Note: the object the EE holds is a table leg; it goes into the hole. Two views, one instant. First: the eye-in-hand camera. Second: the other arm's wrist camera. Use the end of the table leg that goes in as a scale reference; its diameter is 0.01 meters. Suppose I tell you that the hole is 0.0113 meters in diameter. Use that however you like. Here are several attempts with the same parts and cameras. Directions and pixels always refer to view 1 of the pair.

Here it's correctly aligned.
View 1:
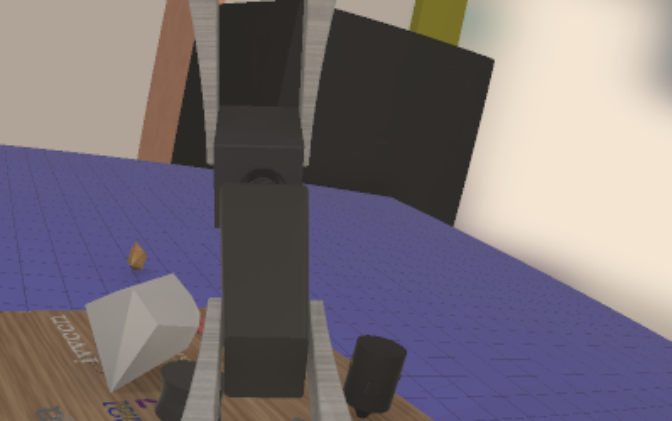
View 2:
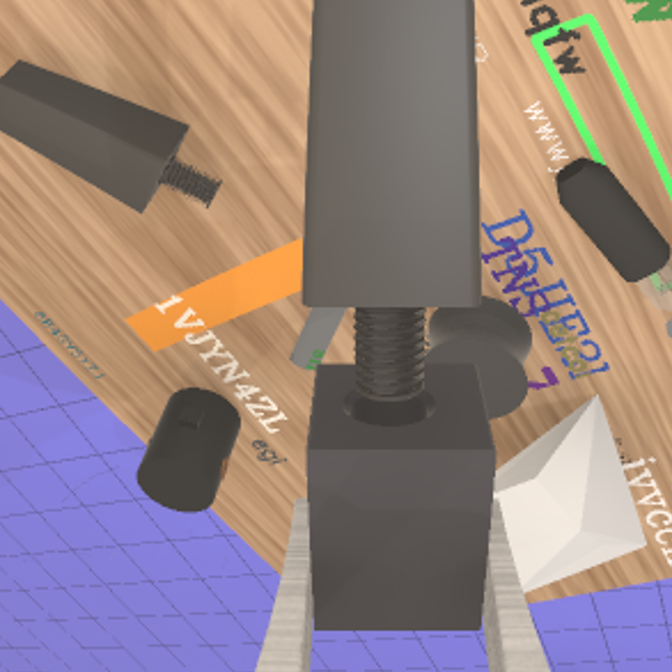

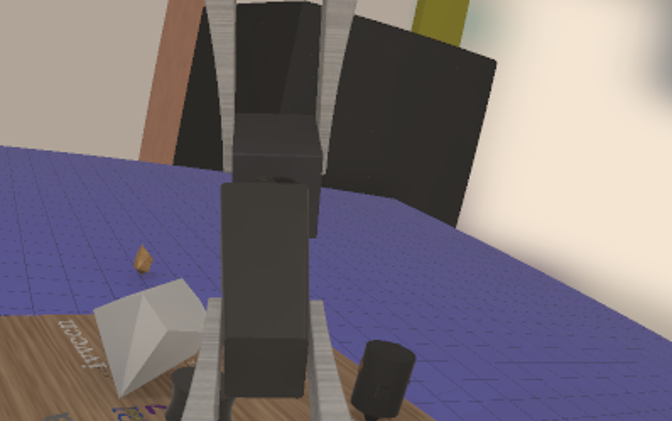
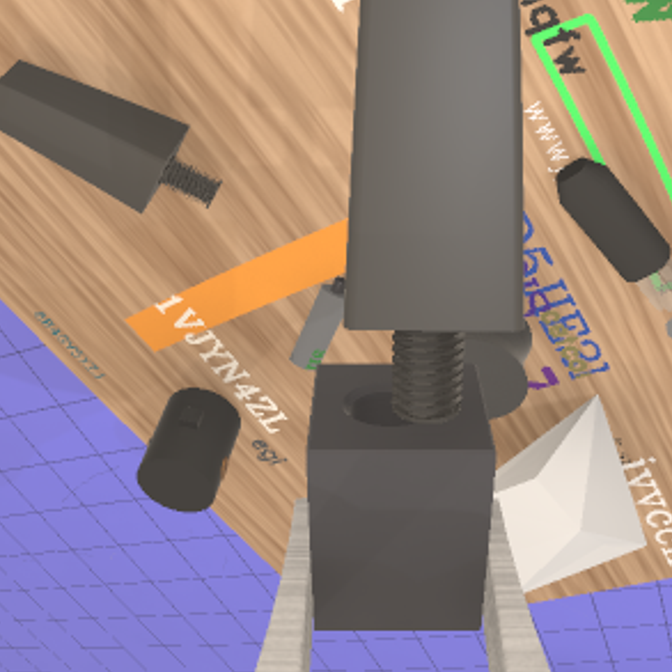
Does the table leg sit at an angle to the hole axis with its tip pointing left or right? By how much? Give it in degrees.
0.0°

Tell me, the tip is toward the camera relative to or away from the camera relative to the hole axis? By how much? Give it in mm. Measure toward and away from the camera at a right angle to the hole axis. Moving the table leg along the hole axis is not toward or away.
Toward, 2.2 mm

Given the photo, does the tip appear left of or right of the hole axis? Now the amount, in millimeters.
Left, 5.0 mm

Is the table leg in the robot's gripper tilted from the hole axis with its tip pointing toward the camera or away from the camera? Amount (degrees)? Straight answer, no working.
Toward, 0.4°
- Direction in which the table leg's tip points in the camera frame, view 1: [0.01, -0.60, 0.80]

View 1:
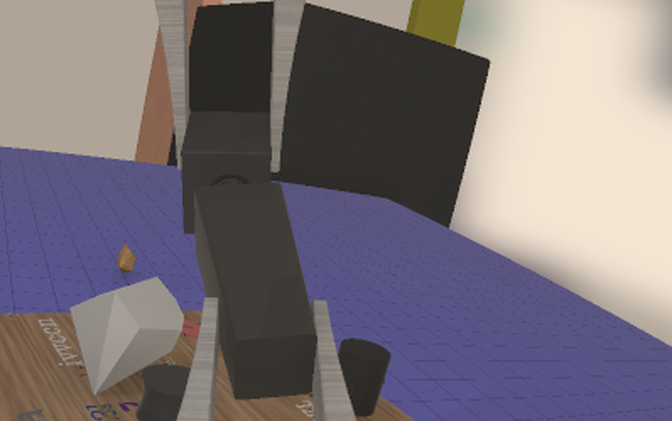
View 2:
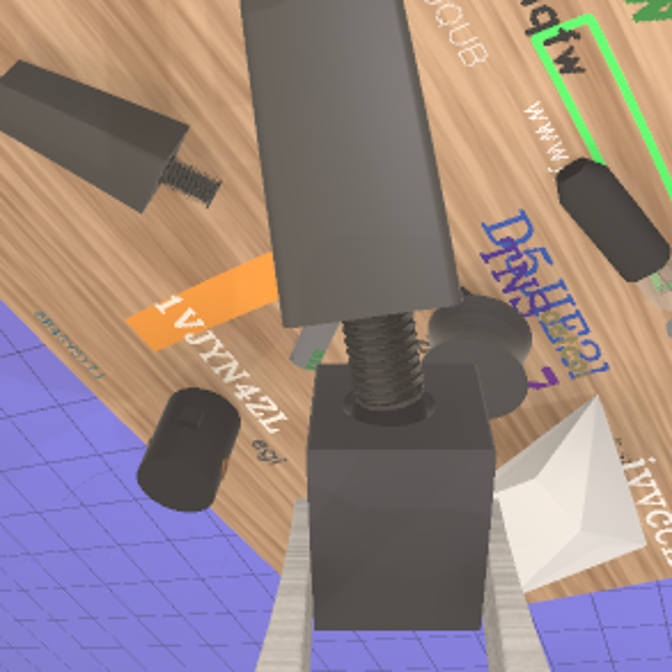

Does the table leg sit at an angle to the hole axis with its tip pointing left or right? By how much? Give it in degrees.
Left, 8.6°

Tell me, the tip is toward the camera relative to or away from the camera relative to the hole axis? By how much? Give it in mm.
Toward, 1.7 mm

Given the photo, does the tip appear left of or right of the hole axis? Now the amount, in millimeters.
Left, 0.2 mm
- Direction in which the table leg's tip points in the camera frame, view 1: [-0.14, -0.59, 0.80]
